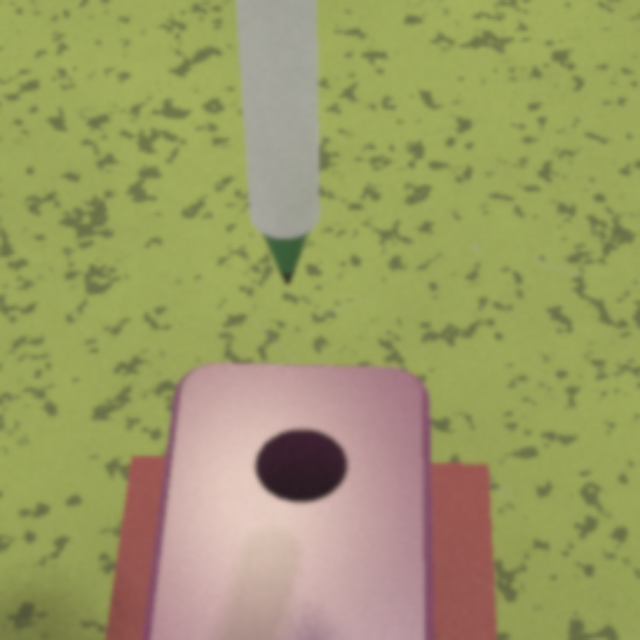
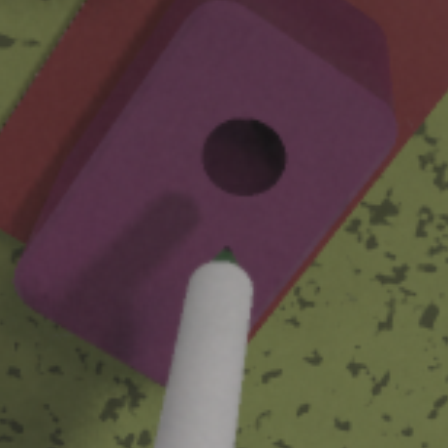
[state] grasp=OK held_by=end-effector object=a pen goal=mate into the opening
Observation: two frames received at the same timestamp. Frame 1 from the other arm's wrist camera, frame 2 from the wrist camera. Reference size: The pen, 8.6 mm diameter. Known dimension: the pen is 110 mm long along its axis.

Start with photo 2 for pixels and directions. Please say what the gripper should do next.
Shift the pen 2.0 mm away from the viewer. Then push it straight in.
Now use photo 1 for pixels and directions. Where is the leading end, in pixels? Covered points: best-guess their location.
[287, 282]
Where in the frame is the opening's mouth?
[301, 465]
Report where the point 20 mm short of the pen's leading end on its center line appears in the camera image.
[283, 167]
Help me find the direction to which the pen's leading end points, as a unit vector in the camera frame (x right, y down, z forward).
[-0.01, 0.62, 0.78]
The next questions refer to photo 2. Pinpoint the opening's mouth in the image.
[244, 157]
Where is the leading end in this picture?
[227, 248]
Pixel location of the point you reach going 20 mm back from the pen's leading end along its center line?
[215, 318]
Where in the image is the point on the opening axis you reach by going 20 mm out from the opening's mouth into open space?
[236, 207]
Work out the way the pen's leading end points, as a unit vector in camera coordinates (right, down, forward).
[0.01, -0.42, 0.91]
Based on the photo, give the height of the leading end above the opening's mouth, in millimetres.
38.1
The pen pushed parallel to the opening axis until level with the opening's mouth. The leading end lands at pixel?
[243, 146]
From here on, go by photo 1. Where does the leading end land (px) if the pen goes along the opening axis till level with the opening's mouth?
[293, 456]
